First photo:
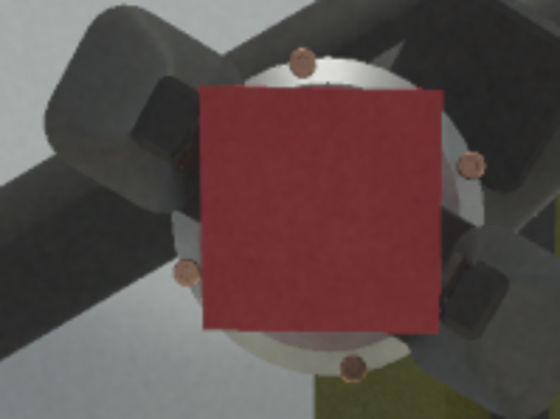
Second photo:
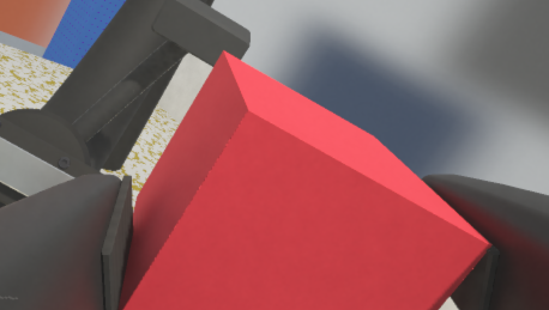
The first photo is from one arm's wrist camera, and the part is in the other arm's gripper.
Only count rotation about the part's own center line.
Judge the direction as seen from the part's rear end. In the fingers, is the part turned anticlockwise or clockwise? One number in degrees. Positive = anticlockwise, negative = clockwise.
-30
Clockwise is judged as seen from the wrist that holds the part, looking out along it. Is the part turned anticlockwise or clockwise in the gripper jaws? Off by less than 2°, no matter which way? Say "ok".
Clockwise
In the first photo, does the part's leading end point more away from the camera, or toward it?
Toward
